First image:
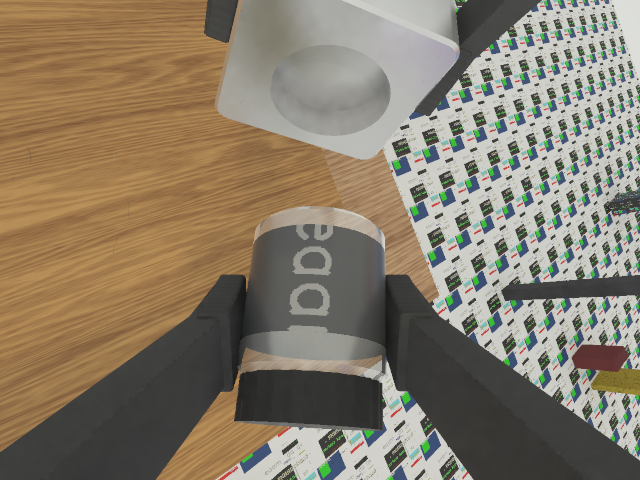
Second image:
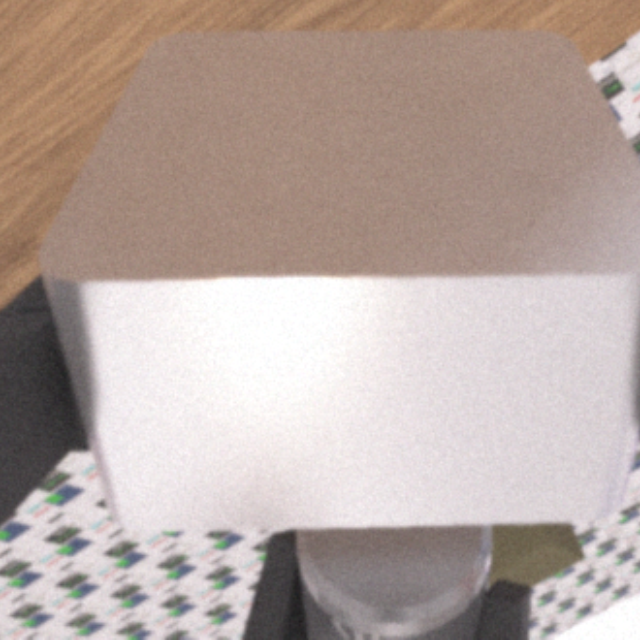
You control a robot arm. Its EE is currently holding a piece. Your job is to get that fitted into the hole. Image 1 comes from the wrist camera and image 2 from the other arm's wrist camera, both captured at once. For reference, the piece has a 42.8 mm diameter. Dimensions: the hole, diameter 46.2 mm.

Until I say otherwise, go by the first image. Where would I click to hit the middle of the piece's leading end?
x=320, y=235
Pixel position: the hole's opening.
x=329, y=96
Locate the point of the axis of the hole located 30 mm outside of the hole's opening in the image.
x=324, y=159
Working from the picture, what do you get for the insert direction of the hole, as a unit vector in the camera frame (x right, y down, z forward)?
[0.08, -0.90, 0.44]
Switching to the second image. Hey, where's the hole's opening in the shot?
x=385, y=336
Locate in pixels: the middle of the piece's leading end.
x=393, y=521
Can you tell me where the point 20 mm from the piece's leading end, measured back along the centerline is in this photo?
x=395, y=574
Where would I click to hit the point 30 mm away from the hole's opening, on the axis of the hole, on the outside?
x=385, y=449
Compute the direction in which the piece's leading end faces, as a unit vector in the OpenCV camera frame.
[-0.02, -0.84, -0.54]
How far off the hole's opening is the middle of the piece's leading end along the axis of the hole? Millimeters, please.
57.8 mm
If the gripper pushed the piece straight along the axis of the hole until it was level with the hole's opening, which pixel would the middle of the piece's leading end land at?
x=396, y=321
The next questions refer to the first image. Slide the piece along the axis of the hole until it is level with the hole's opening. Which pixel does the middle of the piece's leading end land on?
x=331, y=104
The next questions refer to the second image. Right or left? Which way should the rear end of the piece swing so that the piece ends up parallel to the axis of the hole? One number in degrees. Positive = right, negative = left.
-1
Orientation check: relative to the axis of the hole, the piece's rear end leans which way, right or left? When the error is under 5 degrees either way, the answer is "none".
none
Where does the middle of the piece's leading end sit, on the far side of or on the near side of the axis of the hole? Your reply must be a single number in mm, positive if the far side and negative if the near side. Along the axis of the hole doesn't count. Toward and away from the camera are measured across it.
3.8
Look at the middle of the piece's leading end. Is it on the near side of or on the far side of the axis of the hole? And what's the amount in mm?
far side, 3.8 mm
